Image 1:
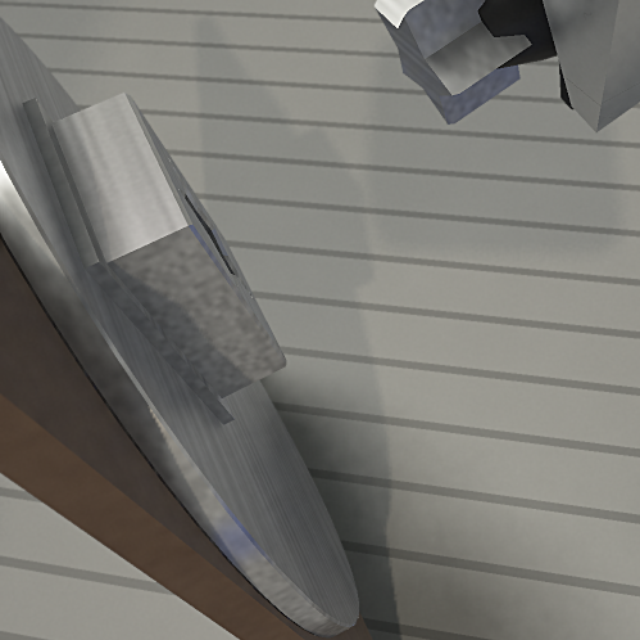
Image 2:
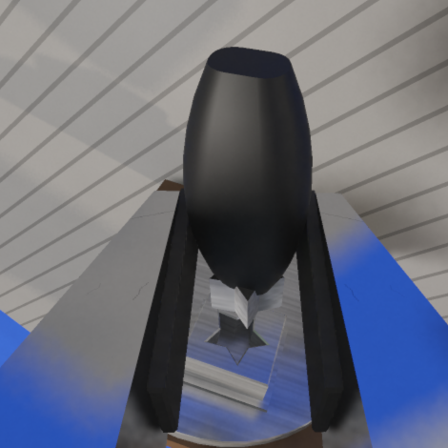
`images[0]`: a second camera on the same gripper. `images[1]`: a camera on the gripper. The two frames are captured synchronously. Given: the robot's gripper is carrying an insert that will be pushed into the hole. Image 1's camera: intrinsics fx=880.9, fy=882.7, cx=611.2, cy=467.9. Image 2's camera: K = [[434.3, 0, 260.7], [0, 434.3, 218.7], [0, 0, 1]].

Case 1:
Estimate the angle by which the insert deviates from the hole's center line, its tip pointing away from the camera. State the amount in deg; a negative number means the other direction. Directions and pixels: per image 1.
-4
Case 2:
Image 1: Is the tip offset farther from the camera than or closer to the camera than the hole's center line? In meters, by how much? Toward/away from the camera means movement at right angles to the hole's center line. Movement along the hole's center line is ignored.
Closer, 0.006 m
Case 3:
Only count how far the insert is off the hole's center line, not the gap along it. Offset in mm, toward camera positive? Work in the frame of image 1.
6 mm
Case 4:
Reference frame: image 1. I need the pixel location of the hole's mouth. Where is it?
[212, 234]
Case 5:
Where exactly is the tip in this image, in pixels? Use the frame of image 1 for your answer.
[416, 64]
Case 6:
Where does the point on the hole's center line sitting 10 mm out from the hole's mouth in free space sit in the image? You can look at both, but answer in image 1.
[291, 197]
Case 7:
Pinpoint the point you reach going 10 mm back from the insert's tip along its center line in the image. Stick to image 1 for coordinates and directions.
[487, 17]
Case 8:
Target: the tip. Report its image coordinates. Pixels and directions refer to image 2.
[246, 298]
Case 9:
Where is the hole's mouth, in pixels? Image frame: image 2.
[237, 333]
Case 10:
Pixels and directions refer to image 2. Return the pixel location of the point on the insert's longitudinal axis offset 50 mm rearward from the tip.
[248, 90]
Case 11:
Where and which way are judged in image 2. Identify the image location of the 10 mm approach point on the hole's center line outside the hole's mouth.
[242, 313]
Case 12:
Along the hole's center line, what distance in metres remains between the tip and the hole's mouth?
0.029 m
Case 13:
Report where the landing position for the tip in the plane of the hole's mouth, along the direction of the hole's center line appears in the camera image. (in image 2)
[228, 364]
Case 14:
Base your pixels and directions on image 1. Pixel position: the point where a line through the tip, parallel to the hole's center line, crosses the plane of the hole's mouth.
[171, 174]
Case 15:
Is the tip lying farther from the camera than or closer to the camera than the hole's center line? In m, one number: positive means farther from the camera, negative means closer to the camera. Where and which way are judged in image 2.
-0.009
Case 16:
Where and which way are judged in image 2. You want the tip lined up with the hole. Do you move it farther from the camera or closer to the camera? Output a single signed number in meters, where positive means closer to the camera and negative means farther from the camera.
-0.009
